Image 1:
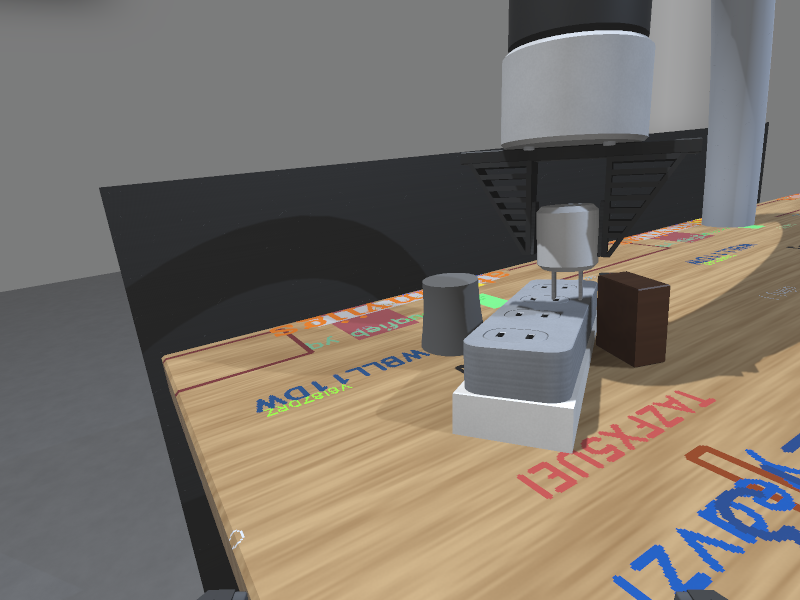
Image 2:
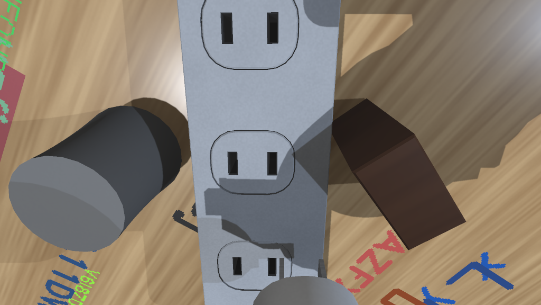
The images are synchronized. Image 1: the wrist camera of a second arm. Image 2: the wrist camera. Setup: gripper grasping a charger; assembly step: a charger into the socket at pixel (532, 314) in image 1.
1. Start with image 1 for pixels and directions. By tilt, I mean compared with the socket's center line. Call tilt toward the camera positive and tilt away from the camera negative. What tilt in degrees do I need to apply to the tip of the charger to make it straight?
+2.4°
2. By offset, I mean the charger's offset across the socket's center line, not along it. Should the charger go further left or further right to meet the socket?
left
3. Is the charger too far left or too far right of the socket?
right
